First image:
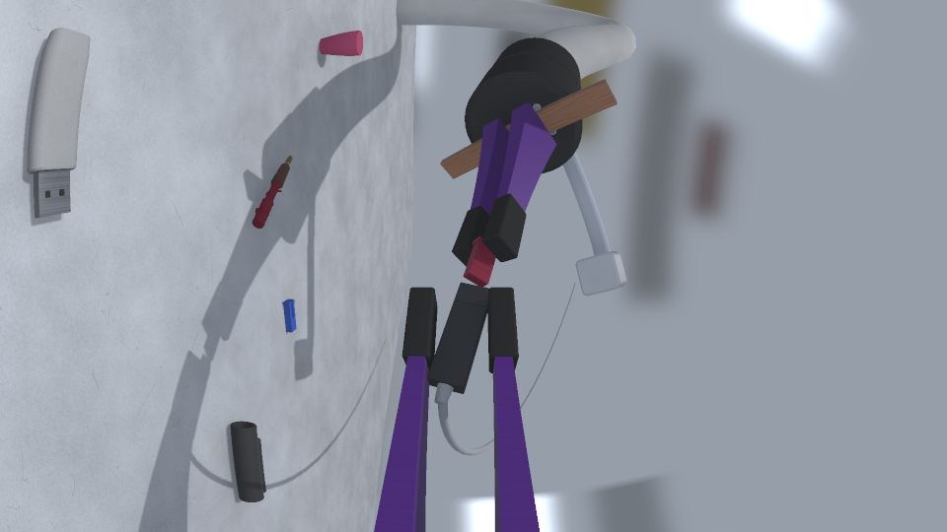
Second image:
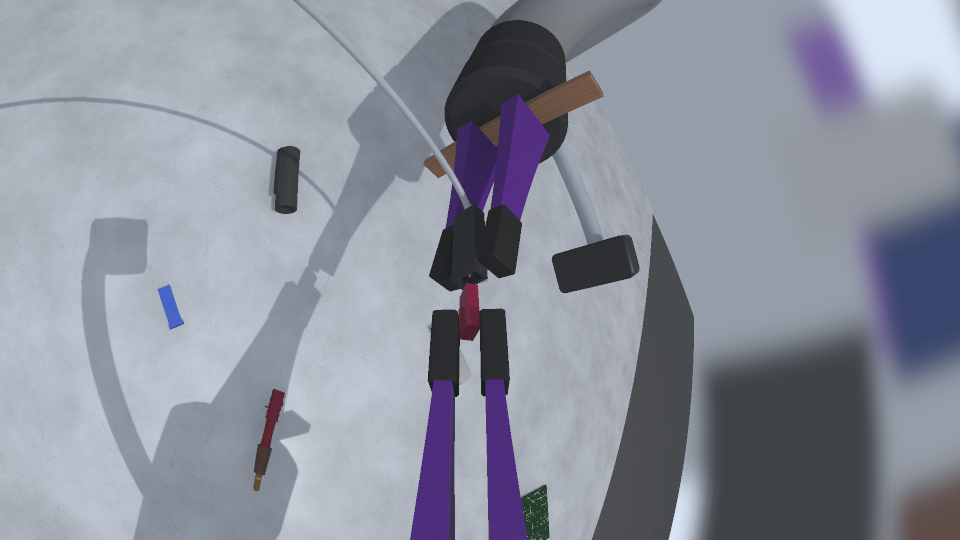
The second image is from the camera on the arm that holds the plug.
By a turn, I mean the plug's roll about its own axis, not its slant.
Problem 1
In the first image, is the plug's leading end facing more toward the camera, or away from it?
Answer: toward

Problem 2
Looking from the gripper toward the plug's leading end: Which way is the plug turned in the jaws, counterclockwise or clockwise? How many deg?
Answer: 18 degrees clockwise

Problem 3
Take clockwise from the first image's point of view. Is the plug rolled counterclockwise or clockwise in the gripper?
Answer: counterclockwise

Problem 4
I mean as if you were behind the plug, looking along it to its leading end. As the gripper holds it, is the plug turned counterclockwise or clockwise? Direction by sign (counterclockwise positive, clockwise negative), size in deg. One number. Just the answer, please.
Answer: -18
